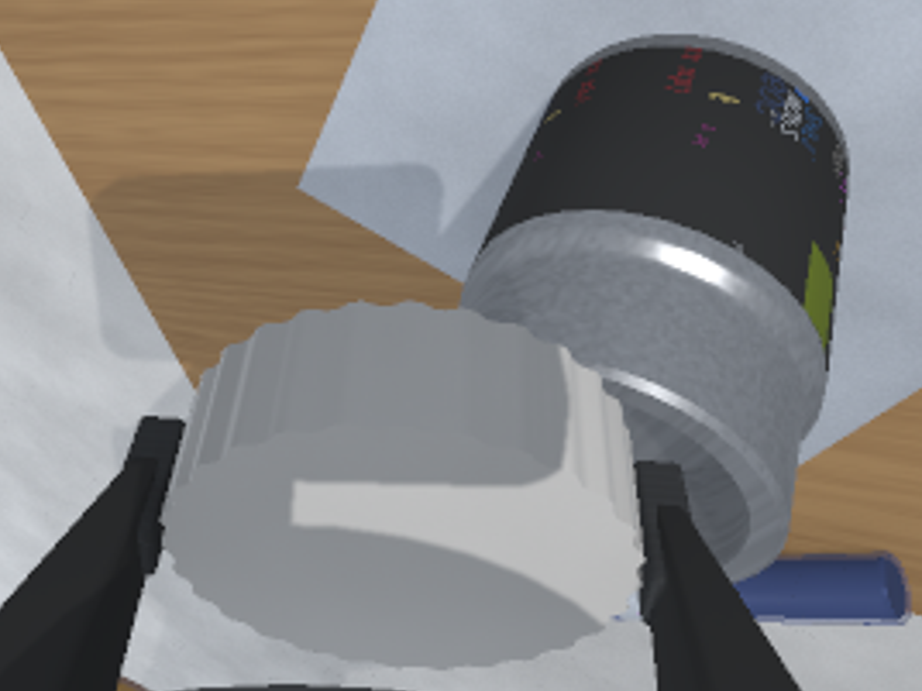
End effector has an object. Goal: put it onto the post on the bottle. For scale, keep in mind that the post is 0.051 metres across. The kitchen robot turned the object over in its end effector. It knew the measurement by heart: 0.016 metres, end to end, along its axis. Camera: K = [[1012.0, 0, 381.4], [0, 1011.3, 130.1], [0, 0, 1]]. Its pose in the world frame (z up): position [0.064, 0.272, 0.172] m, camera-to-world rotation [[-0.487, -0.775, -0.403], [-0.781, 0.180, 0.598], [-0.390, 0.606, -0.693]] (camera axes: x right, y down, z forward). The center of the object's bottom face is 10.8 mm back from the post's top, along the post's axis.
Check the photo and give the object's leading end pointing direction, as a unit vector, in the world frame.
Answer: [0.14, 0.28, -0.95]
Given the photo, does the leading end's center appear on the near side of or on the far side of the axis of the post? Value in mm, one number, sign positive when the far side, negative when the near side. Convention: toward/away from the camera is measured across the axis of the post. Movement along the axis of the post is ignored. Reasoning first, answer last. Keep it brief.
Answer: Leading end at [407, 444], post at [592, 486]
Gap along the axis ≈ 10.8 mm
Pushed straight on, it lands at [436, 380]
Its miss has a component of 35.8 px to the near side
Scale that way ≈ 3.95 px/mm
Offset = 35.8 / 3.95 = 9.1 mm
So: -9.1
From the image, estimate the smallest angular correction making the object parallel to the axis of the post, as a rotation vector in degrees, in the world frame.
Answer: [-16, 8, 0]
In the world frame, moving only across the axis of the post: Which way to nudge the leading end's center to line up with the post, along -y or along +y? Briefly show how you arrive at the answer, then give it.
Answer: Move right ≈ 24.7 mm, along [-0.62, -0.79, 0.00]
Move to the far side ≈ 9.1 mm, along [-0.79, 0.62, 0.00]
y: 24.7 × -0.79 + 9.1 × 0.62 = -13.9 mm
So: -y
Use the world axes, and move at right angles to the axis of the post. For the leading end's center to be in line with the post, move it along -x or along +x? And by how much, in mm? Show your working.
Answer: Move right ≈ 24.7 mm, along [-0.62, -0.79, 0.00]
Move to the far side ≈ 9.1 mm, along [-0.79, 0.62, 0.00]
x: 24.7 × -0.62 + 9.1 × -0.79 = -22.5 mm
So: -x, 22.5 mm
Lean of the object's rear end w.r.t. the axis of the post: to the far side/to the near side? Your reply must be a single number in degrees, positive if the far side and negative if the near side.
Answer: -3
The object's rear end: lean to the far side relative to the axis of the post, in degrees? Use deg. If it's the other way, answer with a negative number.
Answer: -3
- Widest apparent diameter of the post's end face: 371 px
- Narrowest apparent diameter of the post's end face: 190 px
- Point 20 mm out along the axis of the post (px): [553, 621]
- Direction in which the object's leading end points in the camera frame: [0.09, -0.64, 0.77]
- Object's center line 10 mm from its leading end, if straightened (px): [377, 510]
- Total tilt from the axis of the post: 18°
